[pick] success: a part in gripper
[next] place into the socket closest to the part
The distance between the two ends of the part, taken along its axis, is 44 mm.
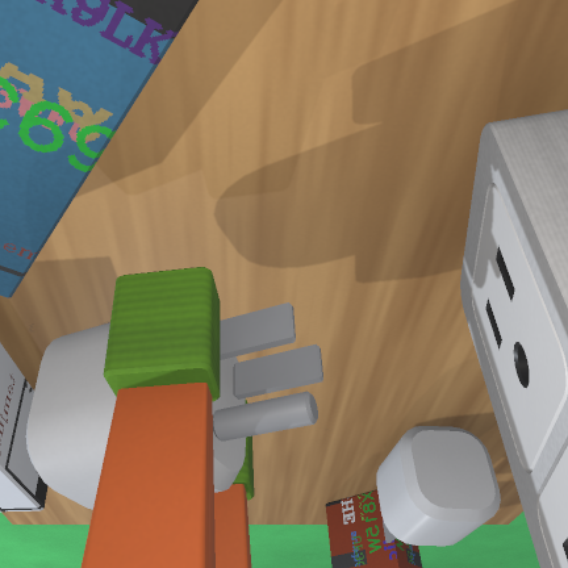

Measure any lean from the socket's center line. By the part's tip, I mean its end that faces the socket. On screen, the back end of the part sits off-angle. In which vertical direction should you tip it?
Up
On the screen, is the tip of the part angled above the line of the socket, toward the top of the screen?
Yes
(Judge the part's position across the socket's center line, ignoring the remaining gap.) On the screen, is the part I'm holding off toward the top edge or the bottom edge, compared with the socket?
bottom
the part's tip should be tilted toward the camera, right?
no
